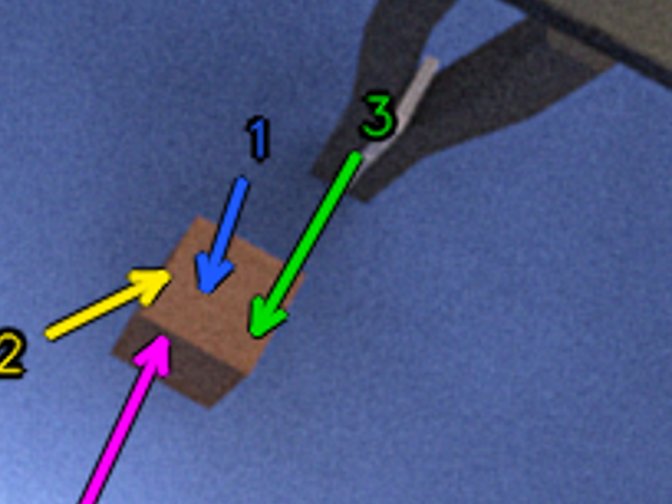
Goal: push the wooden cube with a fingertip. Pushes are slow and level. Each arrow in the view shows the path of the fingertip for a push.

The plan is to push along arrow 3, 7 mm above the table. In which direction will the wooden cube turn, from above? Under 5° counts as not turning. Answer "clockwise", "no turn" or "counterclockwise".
clockwise
